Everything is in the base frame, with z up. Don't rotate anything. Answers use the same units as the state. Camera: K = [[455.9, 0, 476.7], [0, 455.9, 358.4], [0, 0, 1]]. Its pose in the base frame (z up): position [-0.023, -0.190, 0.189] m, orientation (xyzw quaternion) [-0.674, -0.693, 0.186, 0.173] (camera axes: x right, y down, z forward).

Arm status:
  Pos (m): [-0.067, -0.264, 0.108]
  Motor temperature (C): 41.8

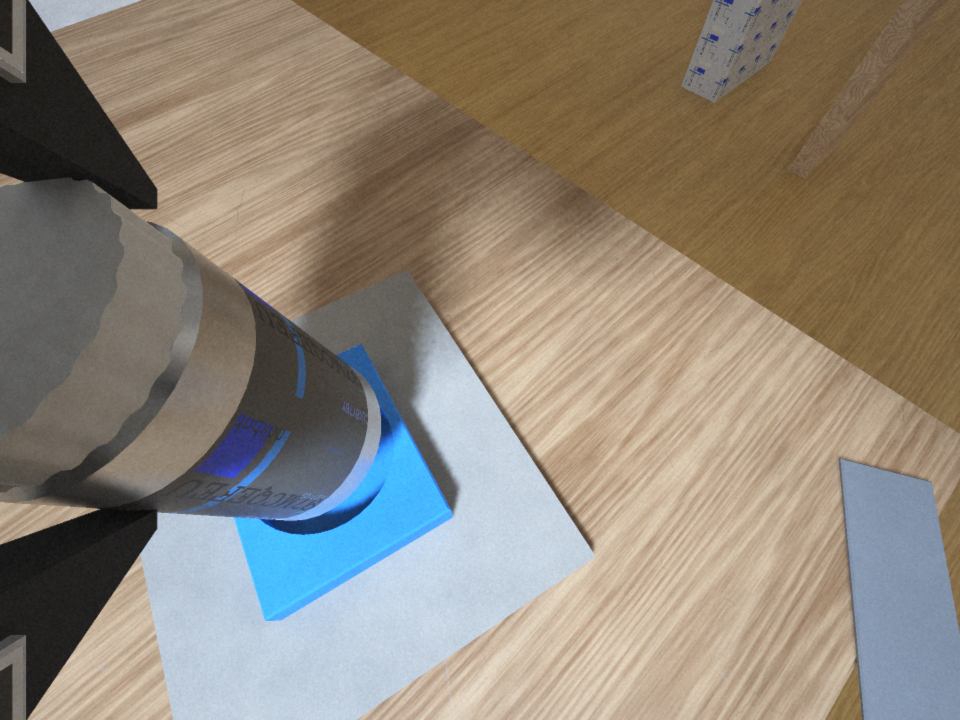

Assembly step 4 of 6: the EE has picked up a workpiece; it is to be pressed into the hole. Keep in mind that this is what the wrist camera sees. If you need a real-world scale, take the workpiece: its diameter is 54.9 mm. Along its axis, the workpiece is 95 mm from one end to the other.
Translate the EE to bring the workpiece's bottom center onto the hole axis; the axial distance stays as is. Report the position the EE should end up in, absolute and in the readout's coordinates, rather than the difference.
[-0.067, -0.267, 0.108]
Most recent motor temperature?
41.8 C
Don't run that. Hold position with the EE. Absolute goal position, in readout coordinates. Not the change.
[-0.067, -0.264, 0.108]
